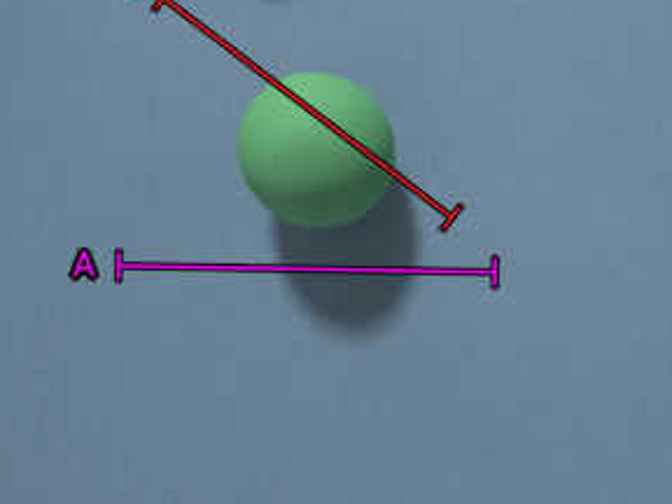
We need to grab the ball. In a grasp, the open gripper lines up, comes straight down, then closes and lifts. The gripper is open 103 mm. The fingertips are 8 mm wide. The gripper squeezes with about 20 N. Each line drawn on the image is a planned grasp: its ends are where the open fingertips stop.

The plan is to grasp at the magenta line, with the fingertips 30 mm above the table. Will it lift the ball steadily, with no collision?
No
